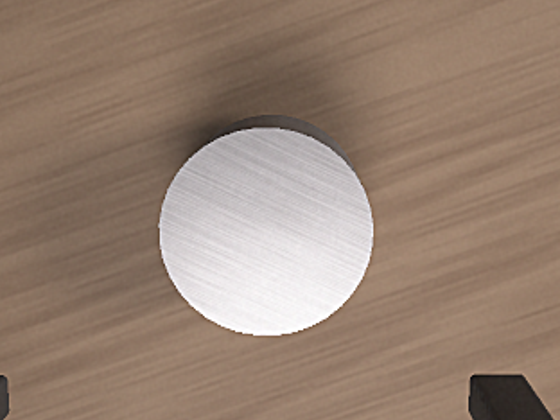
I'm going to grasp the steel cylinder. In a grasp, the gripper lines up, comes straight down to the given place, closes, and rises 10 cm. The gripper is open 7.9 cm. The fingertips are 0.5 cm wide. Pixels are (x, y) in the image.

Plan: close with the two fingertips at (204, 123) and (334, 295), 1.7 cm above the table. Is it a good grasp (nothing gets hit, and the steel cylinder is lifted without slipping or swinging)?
Yes
